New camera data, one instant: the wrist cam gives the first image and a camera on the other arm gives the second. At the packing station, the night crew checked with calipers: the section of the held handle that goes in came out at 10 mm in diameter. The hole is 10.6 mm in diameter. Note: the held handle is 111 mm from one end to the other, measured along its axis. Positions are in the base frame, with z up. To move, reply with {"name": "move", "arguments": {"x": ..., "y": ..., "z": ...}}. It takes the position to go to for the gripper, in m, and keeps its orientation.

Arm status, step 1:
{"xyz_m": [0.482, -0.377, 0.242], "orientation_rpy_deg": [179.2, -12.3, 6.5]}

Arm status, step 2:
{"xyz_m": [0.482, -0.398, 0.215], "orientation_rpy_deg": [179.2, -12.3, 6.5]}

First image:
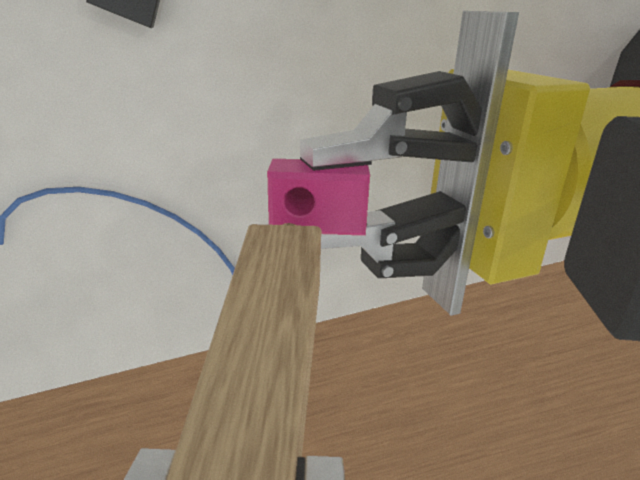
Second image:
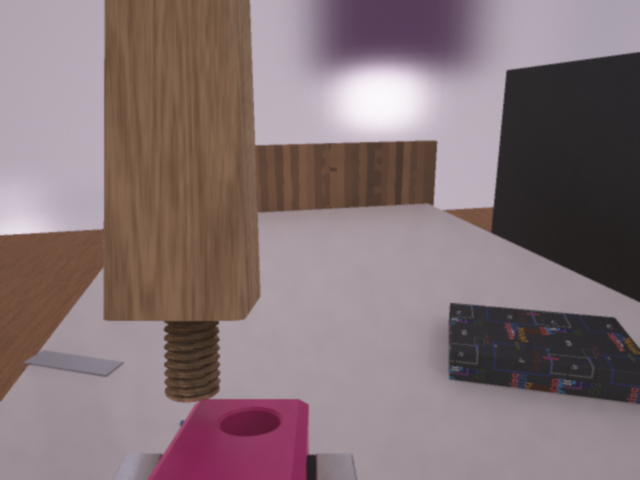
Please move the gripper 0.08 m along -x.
{"name": "move", "arguments": {"x": 0.402, "y": -0.398, "z": 0.215}}

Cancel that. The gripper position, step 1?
[0.482, -0.377, 0.242]

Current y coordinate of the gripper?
-0.398 m
